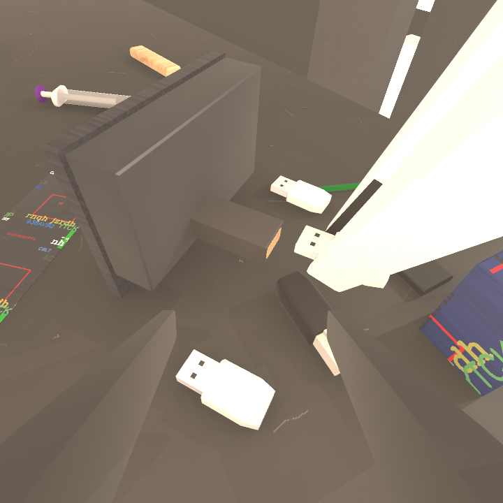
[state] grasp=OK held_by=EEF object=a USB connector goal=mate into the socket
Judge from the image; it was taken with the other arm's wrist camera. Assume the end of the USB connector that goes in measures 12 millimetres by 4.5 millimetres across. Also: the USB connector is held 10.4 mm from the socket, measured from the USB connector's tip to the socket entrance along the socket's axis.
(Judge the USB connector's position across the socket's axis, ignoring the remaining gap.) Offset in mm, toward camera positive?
7 mm
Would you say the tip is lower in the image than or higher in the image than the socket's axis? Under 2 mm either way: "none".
Higher
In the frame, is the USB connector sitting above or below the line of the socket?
Above
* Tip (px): [300, 238]
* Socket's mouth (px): [273, 242]
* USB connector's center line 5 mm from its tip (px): [312, 242]
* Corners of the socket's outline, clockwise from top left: [280, 229], [278, 237], [267, 256], [268, 248]
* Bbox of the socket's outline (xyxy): [267, 229, 280, 256]
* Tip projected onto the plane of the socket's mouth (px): [275, 229]
